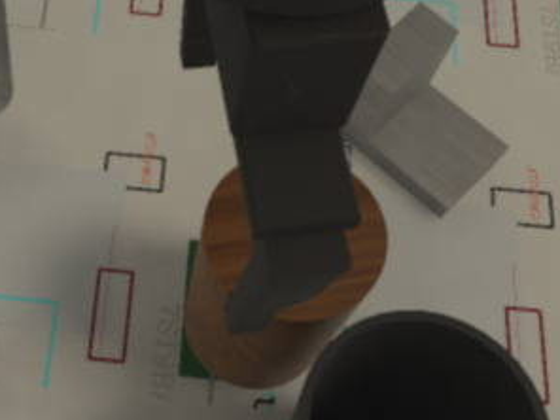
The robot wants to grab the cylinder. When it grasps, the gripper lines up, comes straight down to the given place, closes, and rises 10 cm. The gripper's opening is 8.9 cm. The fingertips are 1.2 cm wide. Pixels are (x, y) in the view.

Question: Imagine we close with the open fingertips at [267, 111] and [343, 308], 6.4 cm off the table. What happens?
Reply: A finger hits the cylinder on the way in.
